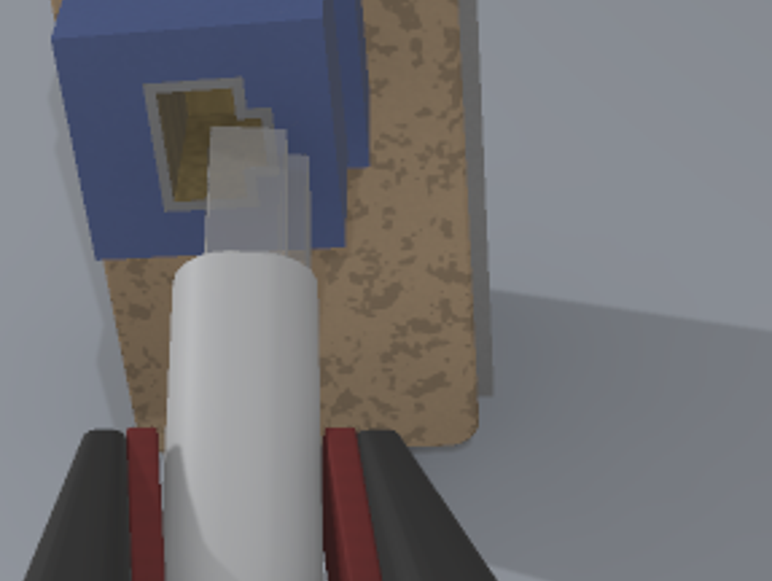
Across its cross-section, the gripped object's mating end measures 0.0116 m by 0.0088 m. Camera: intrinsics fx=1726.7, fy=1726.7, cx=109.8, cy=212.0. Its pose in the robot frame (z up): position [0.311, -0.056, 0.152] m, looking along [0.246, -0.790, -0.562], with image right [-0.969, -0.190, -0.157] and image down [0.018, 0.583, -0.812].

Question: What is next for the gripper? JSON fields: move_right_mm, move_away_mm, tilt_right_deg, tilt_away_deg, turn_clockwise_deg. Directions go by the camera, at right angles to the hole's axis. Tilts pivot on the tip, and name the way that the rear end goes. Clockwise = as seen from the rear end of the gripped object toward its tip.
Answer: {"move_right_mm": -4.1, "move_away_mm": -0.8, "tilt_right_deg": -4, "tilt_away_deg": -14, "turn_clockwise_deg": -10}
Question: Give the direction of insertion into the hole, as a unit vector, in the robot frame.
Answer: [0.07, -1.00, 0.00]
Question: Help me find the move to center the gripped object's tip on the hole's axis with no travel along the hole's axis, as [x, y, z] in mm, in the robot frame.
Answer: [3.8, 0.3, 1.7]
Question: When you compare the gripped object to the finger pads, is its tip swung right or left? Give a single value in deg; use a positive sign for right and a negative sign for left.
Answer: 4
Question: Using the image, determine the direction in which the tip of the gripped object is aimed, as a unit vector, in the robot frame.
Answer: [0.08, -0.96, 0.25]
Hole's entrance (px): [202, 146]
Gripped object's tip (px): [245, 169]
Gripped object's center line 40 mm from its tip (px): [239, 572]
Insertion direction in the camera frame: [0.12, -0.58, 0.80]
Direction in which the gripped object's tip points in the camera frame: [0.06, -0.77, 0.64]
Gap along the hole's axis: 2 mm
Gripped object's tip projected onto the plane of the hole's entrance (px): [246, 158]
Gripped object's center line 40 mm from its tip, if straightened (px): [210, 486]
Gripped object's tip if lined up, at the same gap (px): [200, 156]
